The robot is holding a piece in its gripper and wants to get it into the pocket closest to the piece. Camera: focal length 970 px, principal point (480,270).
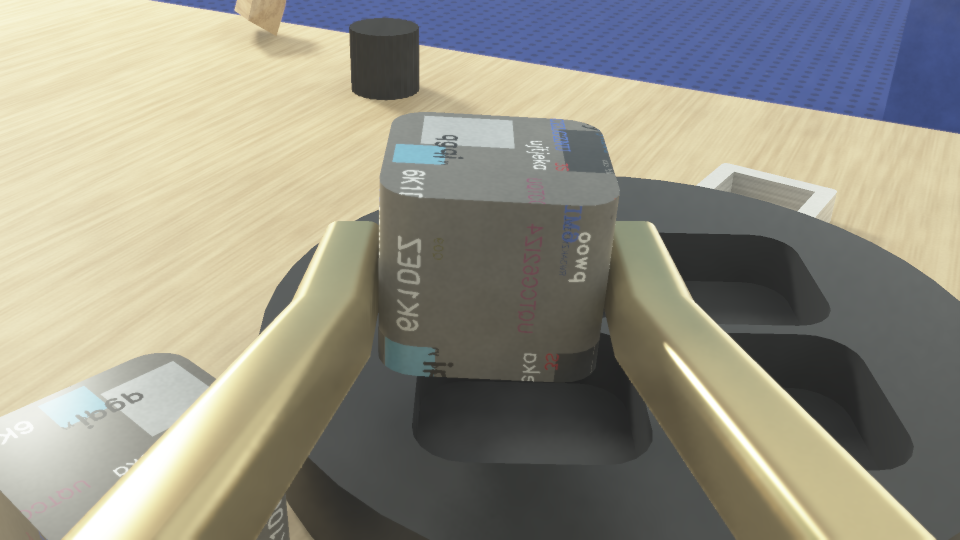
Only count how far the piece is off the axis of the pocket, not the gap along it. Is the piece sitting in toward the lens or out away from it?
in
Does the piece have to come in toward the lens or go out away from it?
out
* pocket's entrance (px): (529,389)
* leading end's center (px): (487,319)
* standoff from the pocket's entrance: 16.4 mm
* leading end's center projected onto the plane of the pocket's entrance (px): (484,394)
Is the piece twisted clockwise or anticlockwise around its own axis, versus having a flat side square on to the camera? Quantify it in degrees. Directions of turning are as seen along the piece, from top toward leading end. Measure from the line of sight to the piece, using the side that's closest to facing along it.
anticlockwise, 2.5 degrees
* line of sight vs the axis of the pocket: 54.3 degrees
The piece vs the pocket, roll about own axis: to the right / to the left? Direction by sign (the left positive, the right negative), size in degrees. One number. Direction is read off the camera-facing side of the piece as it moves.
0.0
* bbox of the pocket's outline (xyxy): [408, 326, 661, 466]
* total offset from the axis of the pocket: 8.7 mm
